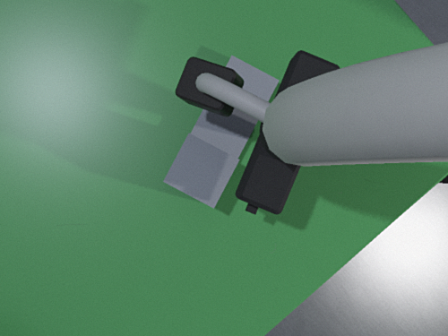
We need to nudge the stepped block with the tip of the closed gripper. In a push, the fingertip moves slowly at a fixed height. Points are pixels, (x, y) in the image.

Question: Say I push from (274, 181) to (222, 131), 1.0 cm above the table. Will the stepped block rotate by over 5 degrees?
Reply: Yes
